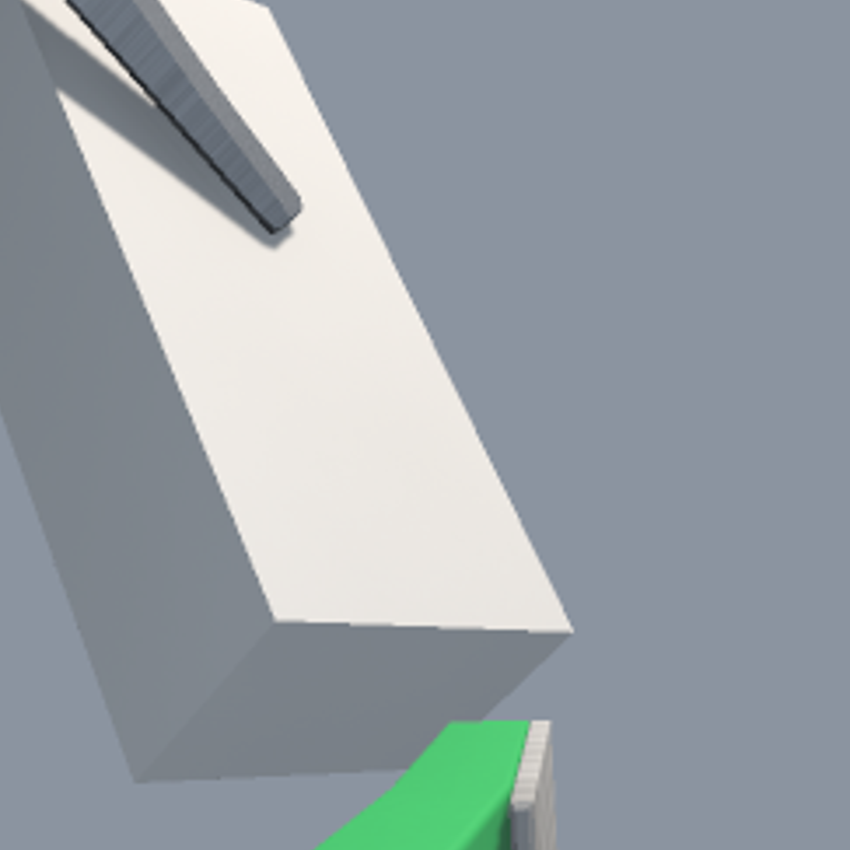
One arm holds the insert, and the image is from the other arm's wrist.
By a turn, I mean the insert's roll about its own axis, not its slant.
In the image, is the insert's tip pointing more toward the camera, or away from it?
toward
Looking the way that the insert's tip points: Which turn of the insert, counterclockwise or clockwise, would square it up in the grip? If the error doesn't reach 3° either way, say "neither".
counterclockwise
